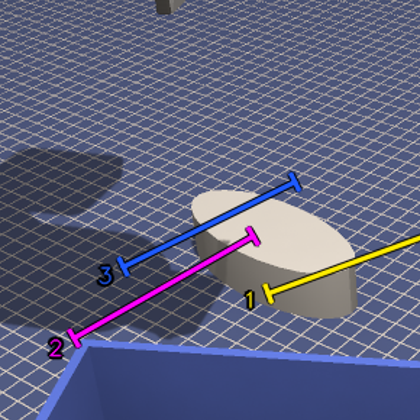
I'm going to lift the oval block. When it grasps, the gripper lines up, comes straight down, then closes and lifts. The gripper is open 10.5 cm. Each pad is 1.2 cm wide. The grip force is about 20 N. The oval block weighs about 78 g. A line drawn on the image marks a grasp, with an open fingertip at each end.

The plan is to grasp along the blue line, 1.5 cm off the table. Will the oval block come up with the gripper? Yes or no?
Yes
